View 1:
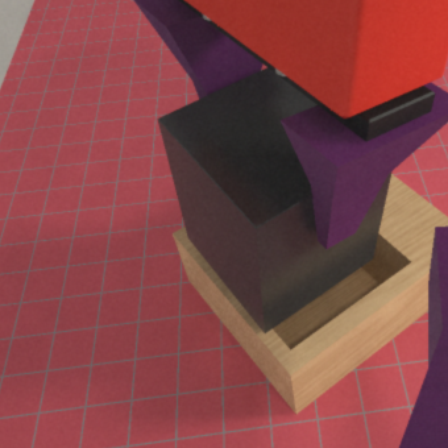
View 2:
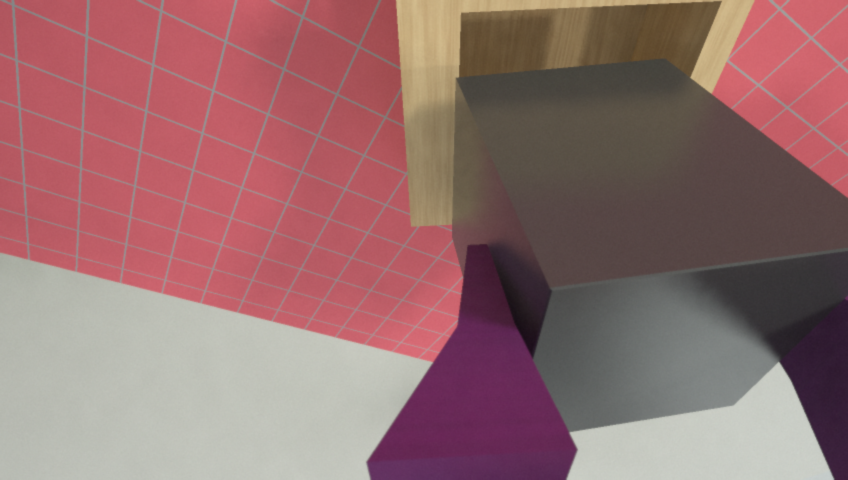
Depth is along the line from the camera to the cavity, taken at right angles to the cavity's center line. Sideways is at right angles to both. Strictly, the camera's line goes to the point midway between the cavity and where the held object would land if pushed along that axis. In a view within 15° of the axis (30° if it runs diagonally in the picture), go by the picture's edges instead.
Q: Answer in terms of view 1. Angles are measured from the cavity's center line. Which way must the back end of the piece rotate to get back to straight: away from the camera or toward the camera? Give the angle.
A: Away from the camera, 5°
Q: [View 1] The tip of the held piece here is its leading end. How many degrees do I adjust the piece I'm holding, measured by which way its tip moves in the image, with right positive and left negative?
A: 3°
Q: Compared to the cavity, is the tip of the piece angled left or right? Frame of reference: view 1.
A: Left.
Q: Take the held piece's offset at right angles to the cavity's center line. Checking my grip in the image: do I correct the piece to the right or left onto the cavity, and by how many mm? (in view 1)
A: Right, 10 mm
